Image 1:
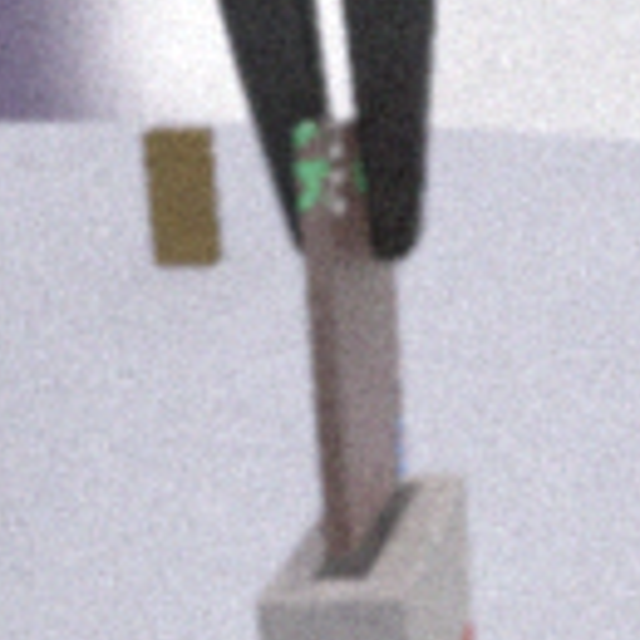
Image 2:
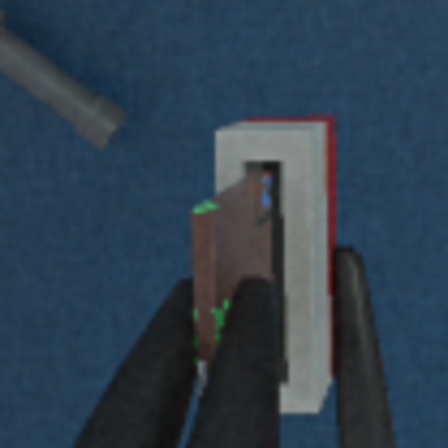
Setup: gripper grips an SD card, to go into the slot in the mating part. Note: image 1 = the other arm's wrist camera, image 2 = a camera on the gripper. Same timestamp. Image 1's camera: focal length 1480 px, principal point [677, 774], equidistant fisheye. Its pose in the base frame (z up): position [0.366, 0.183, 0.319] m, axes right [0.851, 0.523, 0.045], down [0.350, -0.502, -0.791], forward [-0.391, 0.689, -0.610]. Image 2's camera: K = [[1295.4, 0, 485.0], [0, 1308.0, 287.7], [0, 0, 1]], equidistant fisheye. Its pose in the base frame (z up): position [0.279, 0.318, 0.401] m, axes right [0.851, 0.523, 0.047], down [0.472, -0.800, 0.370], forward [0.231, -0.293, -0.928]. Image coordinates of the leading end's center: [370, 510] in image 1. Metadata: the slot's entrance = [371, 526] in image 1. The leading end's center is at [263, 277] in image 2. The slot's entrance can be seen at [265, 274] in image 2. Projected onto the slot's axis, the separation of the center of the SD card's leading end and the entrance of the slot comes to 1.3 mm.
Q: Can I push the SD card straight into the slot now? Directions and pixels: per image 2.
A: Yes. It's lined up and straight, so push it straight in.
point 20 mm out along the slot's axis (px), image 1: [355, 285]
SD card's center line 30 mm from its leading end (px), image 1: [348, 143]
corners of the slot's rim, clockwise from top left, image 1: [375, 482], [423, 481], [367, 580], [308, 581]
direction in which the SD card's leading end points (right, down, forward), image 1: [0.00, 0.89, 0.46]
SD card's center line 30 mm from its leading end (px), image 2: [211, 338]
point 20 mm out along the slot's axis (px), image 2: [233, 312]
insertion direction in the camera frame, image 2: [0.00, -0.20, 0.98]
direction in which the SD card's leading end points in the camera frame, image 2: [0.00, -0.20, 0.98]
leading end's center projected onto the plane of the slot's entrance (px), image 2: [265, 274]
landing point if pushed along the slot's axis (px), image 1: [371, 526]

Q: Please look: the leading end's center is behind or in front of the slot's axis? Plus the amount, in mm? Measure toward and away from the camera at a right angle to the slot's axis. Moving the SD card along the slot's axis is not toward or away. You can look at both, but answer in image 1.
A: 0.0 mm
